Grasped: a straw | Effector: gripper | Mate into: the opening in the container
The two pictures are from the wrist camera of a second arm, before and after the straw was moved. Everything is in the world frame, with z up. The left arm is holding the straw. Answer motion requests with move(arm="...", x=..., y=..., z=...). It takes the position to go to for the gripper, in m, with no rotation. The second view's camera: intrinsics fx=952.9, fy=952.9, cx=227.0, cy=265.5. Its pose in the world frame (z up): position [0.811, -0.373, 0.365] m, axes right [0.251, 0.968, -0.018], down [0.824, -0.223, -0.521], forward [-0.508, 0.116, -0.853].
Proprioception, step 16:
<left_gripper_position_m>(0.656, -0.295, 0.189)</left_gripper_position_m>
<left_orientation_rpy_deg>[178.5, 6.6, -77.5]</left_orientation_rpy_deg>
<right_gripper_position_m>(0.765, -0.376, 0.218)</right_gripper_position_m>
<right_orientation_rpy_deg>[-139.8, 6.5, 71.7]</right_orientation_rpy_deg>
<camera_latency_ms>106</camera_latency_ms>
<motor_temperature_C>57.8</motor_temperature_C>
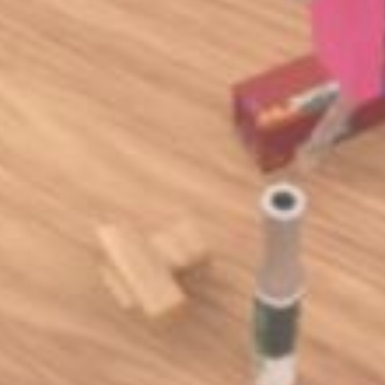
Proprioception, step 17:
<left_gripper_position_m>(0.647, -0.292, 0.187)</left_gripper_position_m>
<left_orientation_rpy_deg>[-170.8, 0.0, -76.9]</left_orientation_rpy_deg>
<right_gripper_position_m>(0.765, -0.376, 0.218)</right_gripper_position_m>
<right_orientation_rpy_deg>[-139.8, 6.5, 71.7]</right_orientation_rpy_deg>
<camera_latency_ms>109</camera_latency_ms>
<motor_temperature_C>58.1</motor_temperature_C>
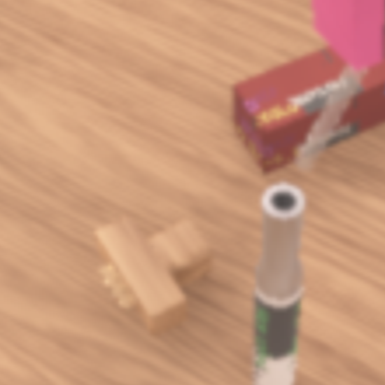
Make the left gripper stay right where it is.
move(arm="left", x=0.647, y=-0.292, z=0.187)

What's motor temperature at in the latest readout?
58.1 C
